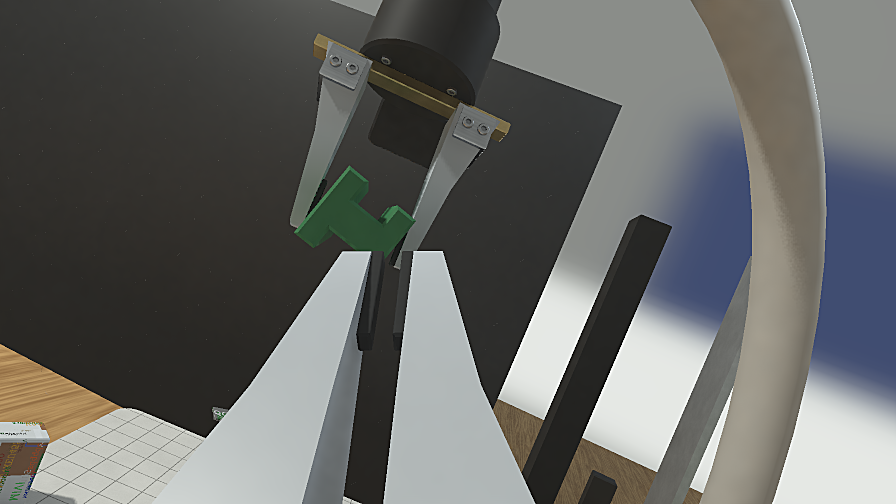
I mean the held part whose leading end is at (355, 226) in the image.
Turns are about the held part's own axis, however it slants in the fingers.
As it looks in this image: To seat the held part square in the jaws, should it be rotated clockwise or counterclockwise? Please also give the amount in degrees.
17° counterclockwise
